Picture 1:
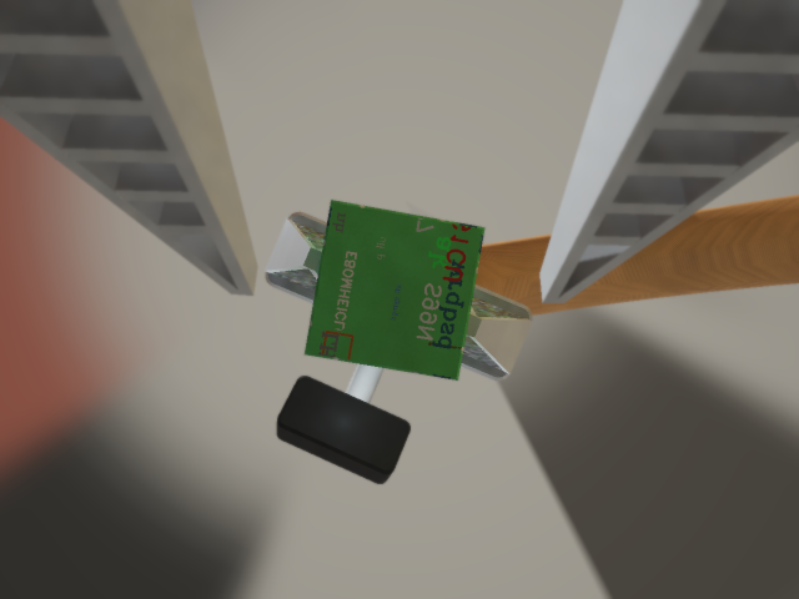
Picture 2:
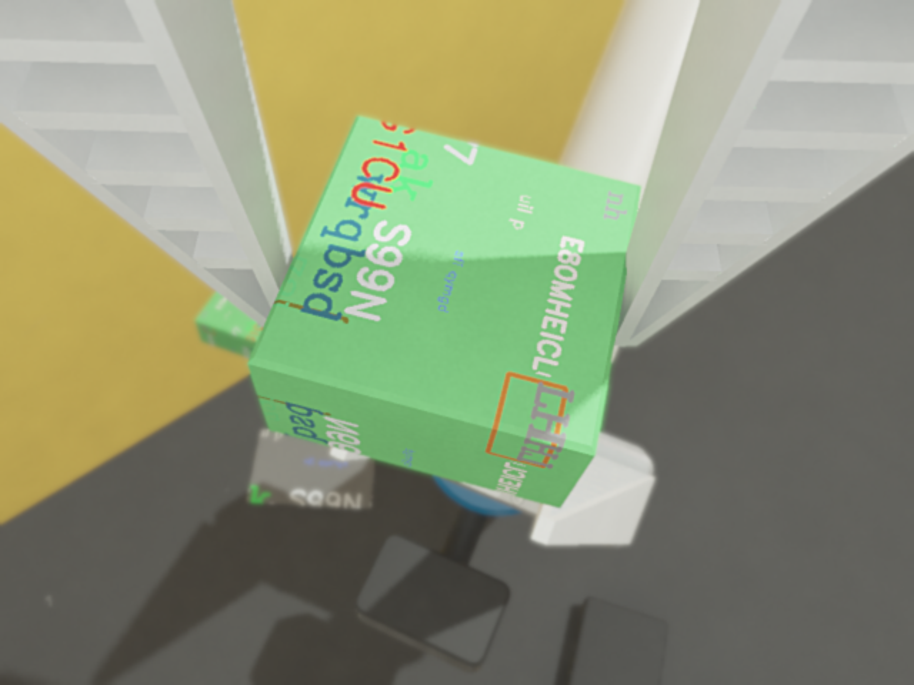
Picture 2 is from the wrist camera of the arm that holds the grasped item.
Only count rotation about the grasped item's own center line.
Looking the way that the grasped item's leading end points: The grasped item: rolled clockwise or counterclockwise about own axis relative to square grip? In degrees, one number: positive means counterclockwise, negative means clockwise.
-12.9
